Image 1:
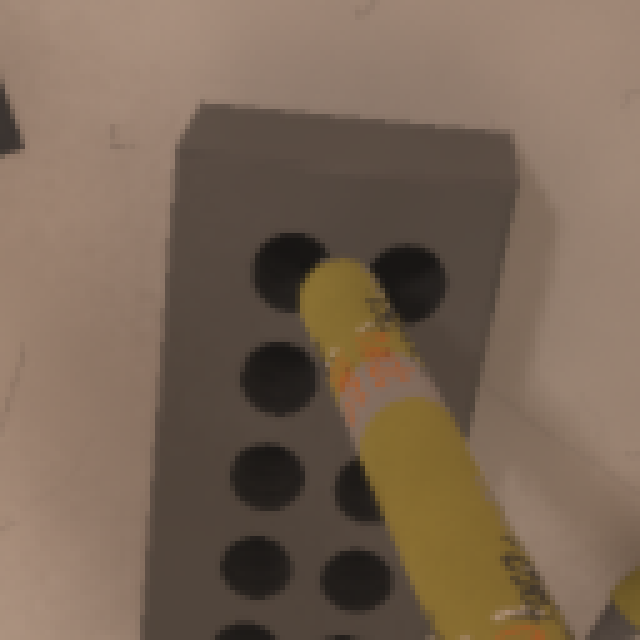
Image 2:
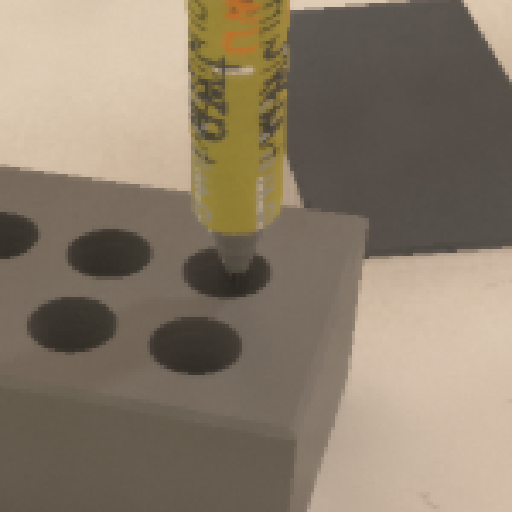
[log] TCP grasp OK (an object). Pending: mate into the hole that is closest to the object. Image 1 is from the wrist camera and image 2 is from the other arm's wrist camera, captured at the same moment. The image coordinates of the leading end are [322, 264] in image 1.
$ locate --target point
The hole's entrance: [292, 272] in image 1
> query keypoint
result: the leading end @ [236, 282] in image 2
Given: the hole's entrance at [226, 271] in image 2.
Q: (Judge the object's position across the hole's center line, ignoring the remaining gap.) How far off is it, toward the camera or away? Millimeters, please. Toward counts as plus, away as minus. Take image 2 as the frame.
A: +4.3 mm

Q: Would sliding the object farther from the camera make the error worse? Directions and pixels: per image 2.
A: No

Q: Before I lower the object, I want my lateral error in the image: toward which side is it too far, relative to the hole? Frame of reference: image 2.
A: The right.

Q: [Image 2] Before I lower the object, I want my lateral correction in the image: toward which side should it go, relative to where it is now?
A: The left.

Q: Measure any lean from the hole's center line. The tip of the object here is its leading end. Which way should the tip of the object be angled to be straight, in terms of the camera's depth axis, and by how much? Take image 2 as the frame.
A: Toward the camera, 12°

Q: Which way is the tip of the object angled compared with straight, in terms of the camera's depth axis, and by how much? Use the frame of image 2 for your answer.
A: Away from the camera, 12°

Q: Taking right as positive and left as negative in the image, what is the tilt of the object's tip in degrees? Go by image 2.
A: 2°

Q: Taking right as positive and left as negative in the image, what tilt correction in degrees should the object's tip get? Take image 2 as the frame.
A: -2°
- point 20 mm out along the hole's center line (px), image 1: [279, 322]
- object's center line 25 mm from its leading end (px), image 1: [353, 329]
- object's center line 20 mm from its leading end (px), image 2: [237, 163]
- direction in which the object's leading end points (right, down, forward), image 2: [0.14, 0.57, 0.81]
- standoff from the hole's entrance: 1.5 mm
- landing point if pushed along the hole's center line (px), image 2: [235, 292]
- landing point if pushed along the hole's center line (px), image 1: [323, 260]

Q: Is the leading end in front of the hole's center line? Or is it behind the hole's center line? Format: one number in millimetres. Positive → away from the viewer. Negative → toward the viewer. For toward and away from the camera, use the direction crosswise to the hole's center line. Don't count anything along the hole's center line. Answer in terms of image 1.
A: -2.5

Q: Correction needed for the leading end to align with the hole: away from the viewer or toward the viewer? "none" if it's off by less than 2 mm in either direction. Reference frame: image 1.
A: away
